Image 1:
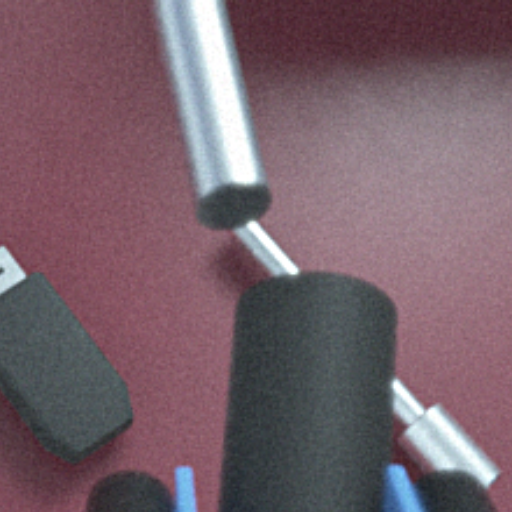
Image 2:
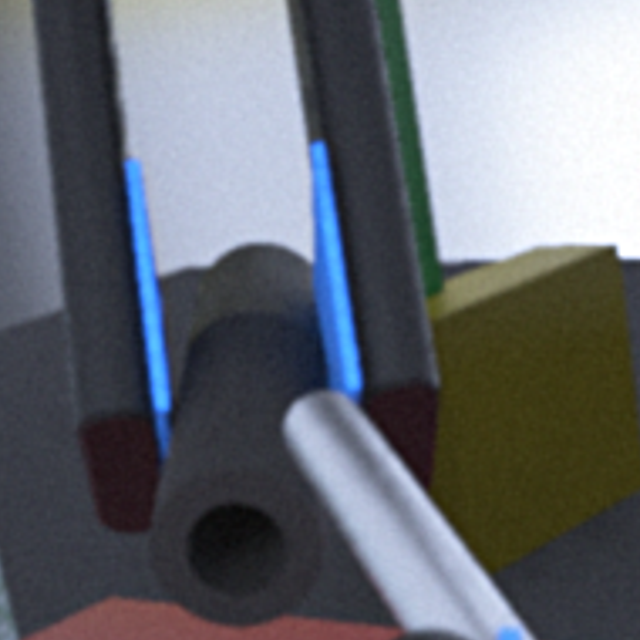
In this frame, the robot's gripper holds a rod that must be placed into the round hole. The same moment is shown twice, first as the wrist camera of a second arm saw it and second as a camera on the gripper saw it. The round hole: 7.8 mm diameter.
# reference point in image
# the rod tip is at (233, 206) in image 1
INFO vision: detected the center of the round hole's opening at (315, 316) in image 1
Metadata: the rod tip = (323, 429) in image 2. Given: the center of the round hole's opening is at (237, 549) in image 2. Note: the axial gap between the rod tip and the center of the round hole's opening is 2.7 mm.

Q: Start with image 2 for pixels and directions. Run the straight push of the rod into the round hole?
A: Not yet. Swing the rod's back end 15° to the left, pivoting on its leading end. Shift the rod 6 mm to the left and 11 mm away from the viewer. Then guide it straight in.
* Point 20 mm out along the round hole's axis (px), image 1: (328, 114)
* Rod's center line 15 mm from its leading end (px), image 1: (197, 51)
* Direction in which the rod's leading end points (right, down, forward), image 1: [0.17, 0.92, -0.35]
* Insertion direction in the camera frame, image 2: [-0.05, -0.52, 0.85]
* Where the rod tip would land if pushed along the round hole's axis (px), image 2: (323, 416)
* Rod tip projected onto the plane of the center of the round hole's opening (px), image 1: (231, 236)
